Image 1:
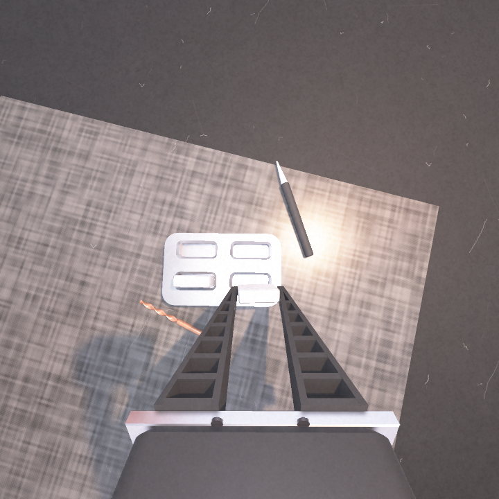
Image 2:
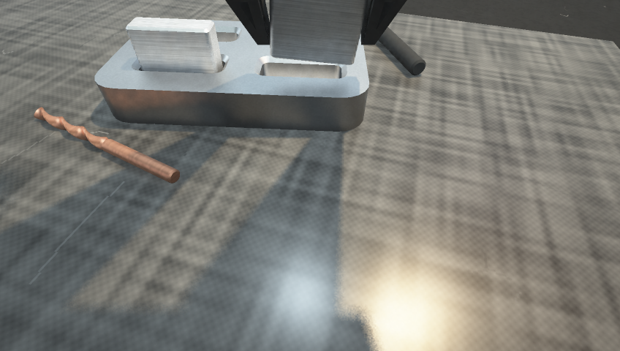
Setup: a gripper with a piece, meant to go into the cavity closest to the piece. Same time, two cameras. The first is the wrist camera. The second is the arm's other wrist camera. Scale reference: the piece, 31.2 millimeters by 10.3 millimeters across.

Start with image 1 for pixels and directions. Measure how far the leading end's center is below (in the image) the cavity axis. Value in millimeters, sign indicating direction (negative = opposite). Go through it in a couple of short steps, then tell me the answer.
Leading end at (255, 289), cavity at (250, 281)
Gap along the axis ≈ 8.6 mm
Pushed straight in, it lands at (255, 289)
Its miss has a component of 7.5 px down in the image
Scale that way ≈ 1.13 px/mm
Offset = 7.5 / 1.13 = 6.6 mm
Final answer: 6.6
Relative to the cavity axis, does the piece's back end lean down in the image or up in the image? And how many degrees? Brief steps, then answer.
Leading end at (255, 289)
20 mm back along its center line: (258, 294)
If it were straight, that would be at (256, 291)
The difference has a component of 3.4 px down in the image
At about 1.31 px/mm, that's 3.4 / 1.31 = 2.6 mm
Its back end leans asin(2.6 / 20) = 7° that way, so its leading end points up in the image
Final answer: 7° down
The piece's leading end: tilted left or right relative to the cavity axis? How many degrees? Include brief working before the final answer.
Leading end at (255, 289)
20 mm back along its center line: (258, 294)
If it were straight, that would be at (256, 291)
The difference has a component of 2.1 px right
At about 1.29 px/mm, that's 2.1 / 1.29 = 1.6 mm
Its back end leans asin(1.6 / 20) = 5° that way, so its leading end points left
Final answer: 5° left
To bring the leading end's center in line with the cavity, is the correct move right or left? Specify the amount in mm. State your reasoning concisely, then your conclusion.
Leading end at (255, 289), cavity at (250, 281)
Gap along the axis ≈ 8.6 mm
Pushed straight in, it lands at (255, 289)
Its miss has a component of 5.1 px right
Scale that way ≈ 1.12 px/mm
Offset = 5.1 / 1.12 = 4.6 mm
Final answer: 4.6 mm left
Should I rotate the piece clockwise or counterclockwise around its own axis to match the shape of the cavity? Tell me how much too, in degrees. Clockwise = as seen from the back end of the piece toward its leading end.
2° clockwise
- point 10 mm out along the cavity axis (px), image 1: (250, 282)
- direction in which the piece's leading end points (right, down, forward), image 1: [-0.08, -0.02, 1.00]
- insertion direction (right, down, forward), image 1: [0.00, 0.11, 0.99]
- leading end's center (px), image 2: (312, 54)
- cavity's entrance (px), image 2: (301, 66)
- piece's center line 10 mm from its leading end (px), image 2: (315, 29)
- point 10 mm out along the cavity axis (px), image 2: (301, 42)
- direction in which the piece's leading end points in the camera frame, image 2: [-0.11, 0.58, 0.81]
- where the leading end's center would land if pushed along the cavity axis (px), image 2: (311, 75)
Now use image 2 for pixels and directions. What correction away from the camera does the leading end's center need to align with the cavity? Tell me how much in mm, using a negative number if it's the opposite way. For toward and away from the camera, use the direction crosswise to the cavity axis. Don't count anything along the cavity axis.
6.8
